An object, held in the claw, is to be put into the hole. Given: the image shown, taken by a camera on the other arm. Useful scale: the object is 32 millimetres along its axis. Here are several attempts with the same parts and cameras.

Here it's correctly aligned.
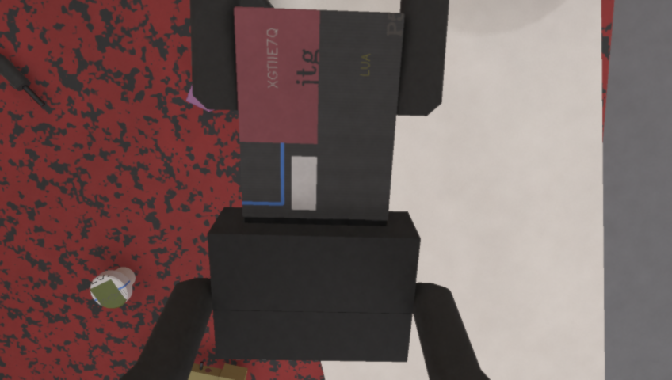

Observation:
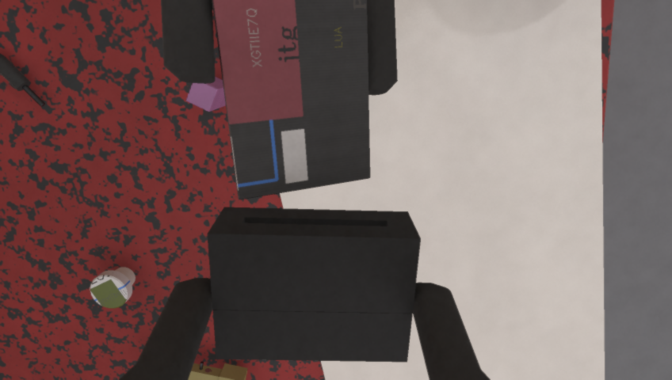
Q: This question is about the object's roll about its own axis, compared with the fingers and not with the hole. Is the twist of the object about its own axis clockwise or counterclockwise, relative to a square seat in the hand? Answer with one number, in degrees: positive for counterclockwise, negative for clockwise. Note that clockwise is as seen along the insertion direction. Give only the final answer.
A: -5

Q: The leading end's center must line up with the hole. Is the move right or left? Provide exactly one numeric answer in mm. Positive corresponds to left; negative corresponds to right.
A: -1.6

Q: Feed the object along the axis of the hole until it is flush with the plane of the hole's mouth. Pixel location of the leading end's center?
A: [306, 209]

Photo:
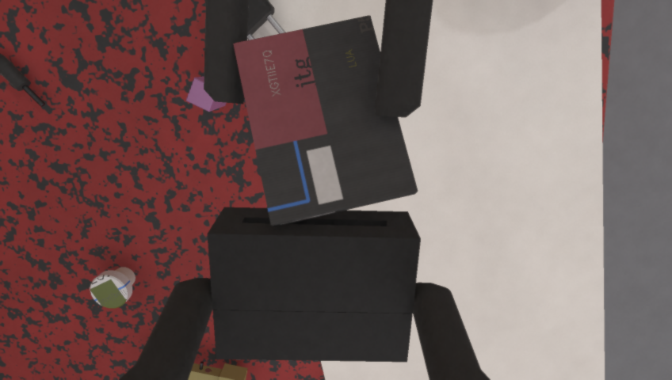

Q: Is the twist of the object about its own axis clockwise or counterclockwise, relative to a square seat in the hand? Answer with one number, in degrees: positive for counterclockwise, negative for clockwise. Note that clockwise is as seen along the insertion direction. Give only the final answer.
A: 17

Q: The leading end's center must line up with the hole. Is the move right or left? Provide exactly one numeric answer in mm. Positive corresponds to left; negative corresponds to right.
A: 4.8

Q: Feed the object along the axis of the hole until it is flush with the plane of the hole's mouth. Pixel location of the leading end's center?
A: [344, 228]

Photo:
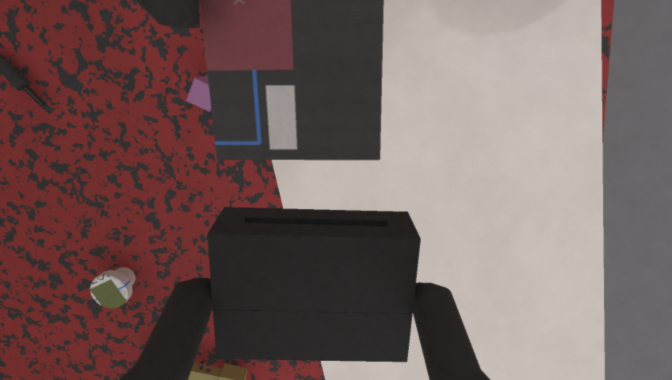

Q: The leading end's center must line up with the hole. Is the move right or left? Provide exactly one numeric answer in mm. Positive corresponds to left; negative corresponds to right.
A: -2.8

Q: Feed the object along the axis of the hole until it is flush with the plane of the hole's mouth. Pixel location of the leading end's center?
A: [298, 233]

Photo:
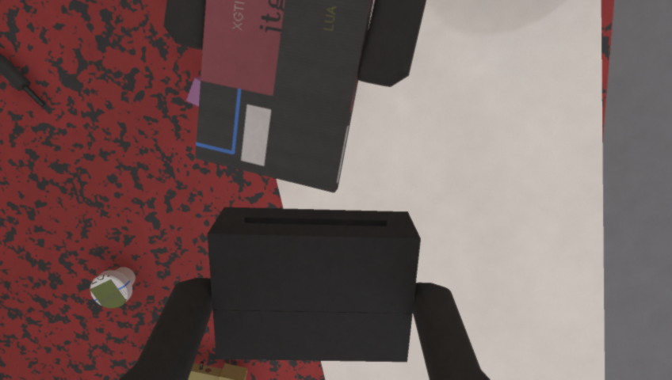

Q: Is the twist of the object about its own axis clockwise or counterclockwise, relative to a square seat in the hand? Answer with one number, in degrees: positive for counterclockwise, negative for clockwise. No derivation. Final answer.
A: -1

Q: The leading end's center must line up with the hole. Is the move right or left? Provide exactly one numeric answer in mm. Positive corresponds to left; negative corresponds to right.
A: -8.3

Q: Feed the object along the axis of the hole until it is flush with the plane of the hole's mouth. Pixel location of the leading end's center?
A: [266, 220]

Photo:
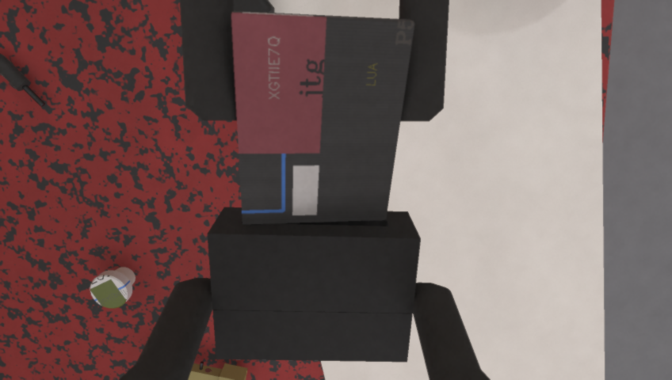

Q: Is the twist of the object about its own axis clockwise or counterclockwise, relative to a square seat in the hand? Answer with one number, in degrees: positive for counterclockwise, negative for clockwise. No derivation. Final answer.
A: 0

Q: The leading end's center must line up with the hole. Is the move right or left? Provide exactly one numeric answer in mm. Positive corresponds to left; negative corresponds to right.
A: 0.0

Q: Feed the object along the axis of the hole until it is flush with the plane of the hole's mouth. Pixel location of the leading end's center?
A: [315, 221]
